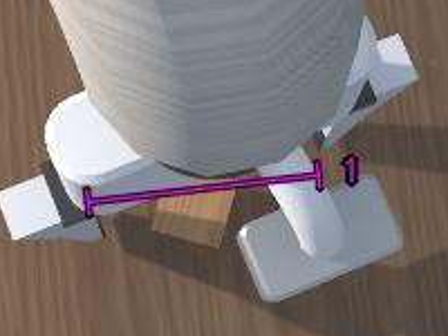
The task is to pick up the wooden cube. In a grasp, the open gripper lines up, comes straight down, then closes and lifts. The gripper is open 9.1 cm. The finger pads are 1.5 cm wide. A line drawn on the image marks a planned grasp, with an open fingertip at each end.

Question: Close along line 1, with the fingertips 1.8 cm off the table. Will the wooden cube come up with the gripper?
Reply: Yes
